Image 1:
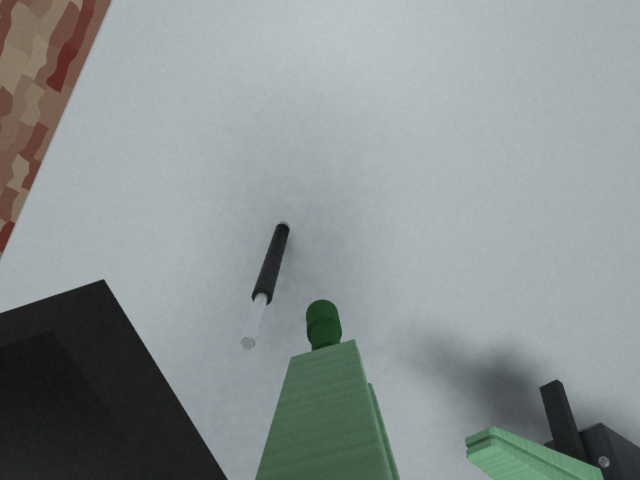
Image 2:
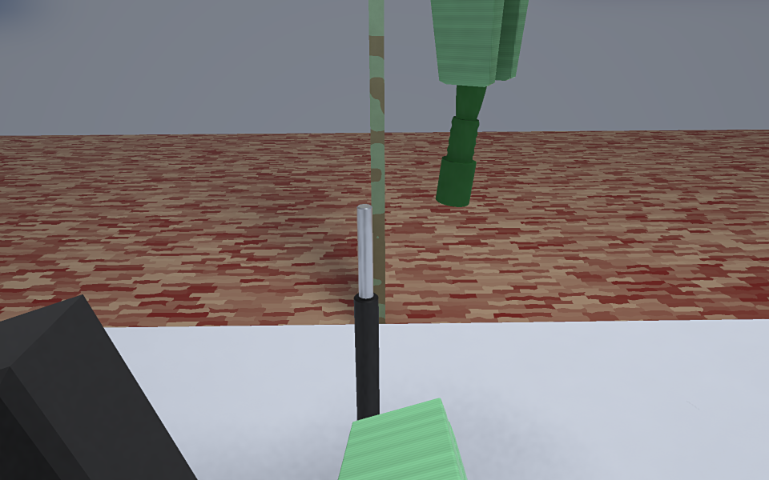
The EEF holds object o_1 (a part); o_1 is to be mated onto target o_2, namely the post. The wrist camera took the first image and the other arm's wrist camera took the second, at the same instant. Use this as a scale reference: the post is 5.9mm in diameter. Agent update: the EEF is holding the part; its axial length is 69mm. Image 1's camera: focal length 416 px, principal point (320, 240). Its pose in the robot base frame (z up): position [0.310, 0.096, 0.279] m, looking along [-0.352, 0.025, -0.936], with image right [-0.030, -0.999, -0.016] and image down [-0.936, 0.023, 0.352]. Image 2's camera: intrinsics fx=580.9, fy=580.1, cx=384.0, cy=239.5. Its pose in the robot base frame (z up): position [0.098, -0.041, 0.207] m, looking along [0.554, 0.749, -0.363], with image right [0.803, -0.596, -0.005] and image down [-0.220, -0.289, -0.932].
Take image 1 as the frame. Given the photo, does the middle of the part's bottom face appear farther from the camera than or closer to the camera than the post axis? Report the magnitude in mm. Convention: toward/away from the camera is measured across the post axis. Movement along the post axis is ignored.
22 mm closer

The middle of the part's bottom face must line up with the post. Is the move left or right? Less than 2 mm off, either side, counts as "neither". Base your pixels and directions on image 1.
left

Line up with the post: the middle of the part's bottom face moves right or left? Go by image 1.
left

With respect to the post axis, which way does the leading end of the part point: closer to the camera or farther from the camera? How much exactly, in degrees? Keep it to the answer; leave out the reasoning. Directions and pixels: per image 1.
7° farther

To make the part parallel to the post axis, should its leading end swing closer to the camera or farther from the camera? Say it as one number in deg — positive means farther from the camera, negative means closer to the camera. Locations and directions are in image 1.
-7

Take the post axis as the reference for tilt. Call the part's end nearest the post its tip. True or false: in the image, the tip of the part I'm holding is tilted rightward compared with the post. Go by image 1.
False

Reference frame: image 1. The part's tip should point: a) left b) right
b
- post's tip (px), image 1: (247, 343)
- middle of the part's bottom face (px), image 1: (321, 314)
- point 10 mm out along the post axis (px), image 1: (242, 359)
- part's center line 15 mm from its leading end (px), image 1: (324, 333)
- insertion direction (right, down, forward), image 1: [0.02, -0.35, 0.94]
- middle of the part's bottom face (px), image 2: (452, 201)
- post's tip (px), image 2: (364, 206)
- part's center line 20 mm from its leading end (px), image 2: (461, 145)
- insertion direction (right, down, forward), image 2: [0.00, 0.93, 0.36]
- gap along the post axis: 6 mm
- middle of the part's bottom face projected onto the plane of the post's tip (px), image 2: (451, 218)
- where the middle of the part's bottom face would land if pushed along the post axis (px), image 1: (322, 305)

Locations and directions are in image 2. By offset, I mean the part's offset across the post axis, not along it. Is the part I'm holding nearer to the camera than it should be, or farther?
It's nearer than it should be.
